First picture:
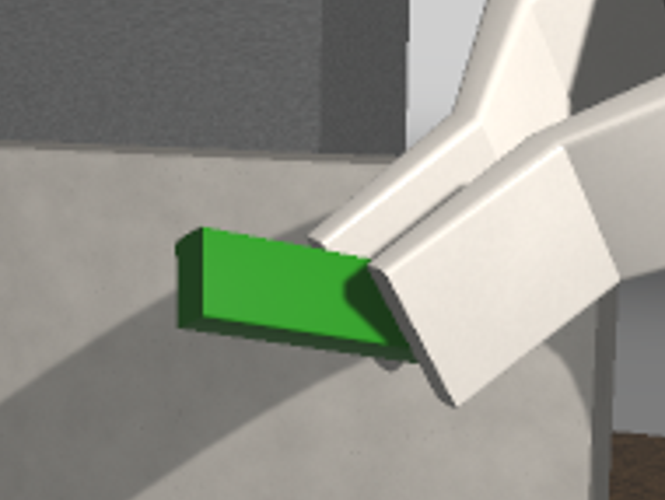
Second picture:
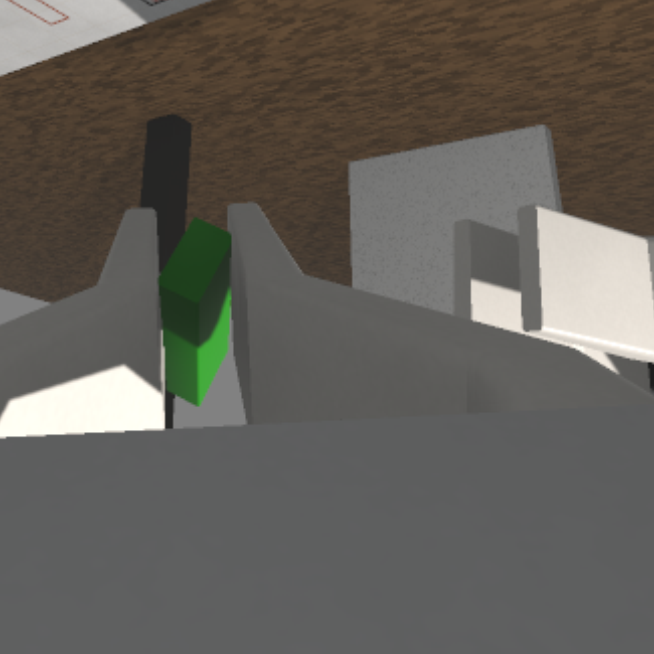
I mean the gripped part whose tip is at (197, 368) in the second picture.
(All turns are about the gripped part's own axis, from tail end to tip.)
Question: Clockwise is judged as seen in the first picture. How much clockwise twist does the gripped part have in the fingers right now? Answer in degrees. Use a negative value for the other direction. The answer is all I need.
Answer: -31
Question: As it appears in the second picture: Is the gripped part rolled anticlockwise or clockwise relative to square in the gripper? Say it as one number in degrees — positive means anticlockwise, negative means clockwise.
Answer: -31
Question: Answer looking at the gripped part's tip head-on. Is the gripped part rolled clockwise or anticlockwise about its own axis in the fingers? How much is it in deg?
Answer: 31° anticlockwise
